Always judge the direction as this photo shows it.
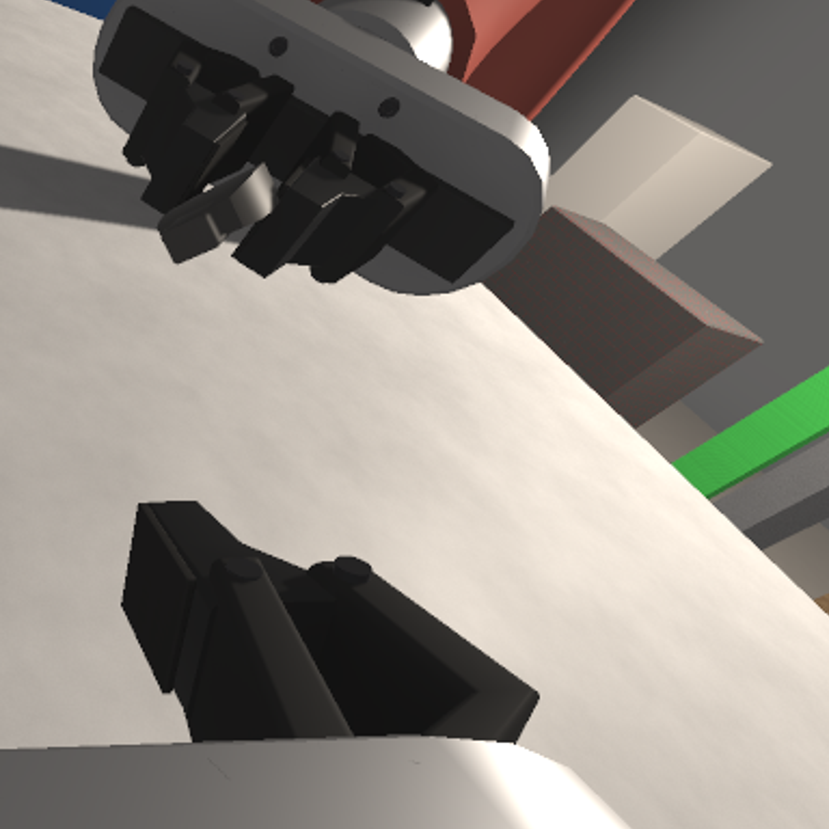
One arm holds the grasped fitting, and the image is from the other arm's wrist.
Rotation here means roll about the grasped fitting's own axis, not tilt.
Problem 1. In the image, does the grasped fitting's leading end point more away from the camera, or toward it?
toward
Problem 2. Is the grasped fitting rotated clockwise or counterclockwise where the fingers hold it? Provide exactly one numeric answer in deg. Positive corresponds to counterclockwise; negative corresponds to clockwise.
-31
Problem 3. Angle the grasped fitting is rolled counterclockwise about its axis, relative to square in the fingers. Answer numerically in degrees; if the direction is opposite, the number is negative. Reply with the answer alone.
-31
